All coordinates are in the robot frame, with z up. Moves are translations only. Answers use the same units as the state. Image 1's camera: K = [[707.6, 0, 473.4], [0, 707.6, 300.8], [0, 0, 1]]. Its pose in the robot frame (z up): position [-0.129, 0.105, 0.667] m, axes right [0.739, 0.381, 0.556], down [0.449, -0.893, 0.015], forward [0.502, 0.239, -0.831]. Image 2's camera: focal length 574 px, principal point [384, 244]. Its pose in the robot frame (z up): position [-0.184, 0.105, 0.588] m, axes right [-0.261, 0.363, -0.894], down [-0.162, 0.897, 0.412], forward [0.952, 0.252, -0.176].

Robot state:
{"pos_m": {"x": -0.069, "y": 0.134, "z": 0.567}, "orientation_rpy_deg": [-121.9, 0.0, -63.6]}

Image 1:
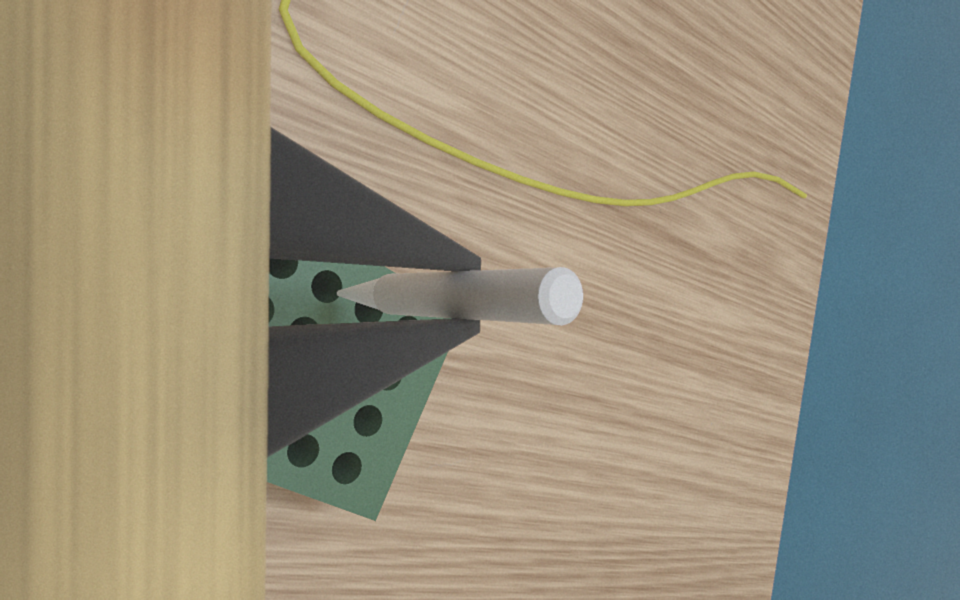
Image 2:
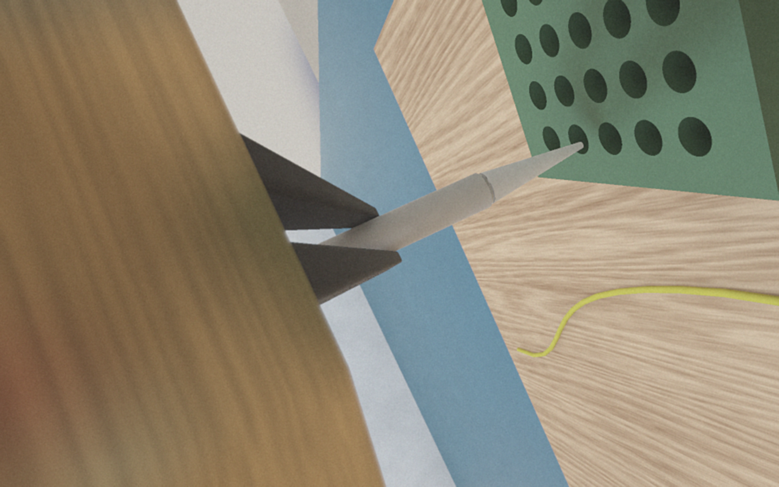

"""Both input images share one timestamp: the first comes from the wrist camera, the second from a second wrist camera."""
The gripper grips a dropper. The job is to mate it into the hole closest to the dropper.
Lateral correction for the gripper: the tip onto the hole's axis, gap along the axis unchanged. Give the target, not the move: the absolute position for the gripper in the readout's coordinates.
{"x": -0.070, "y": 0.135, "z": 0.567}
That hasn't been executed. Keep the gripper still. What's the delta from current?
{"x": 0.000, "y": 0.000, "z": 0.000}
